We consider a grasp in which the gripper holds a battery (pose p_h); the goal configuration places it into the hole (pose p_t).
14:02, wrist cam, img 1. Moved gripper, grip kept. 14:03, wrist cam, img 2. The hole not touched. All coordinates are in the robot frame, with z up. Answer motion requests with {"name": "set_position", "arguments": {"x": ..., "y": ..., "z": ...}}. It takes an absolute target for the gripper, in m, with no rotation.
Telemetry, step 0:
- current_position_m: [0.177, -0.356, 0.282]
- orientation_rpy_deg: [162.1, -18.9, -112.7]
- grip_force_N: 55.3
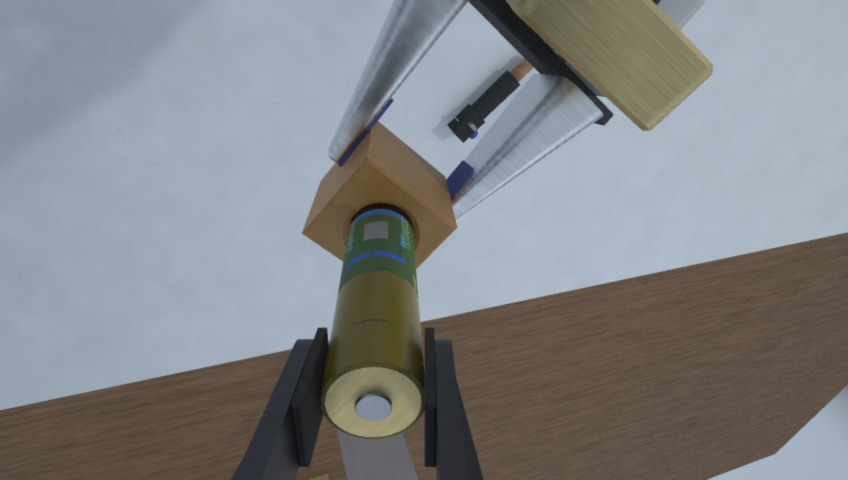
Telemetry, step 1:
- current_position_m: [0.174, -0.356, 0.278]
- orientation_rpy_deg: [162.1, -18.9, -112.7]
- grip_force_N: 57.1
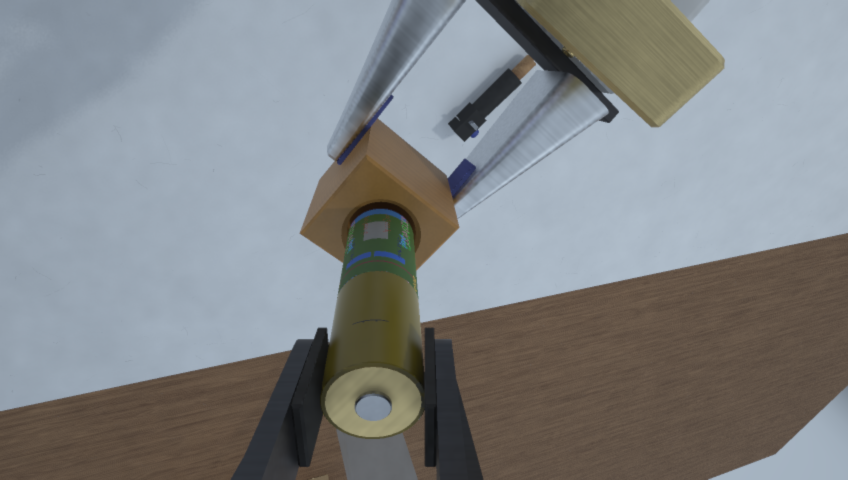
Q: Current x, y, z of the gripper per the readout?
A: [0.174, -0.356, 0.278]
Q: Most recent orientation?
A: [162.1, -18.9, -112.7]
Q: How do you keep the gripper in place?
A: {"name": "set_position", "arguments": {"x": 0.174, "y": -0.356, "z": 0.278}}
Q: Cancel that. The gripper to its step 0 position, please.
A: {"name": "set_position", "arguments": {"x": 0.177, "y": -0.356, "z": 0.282}}
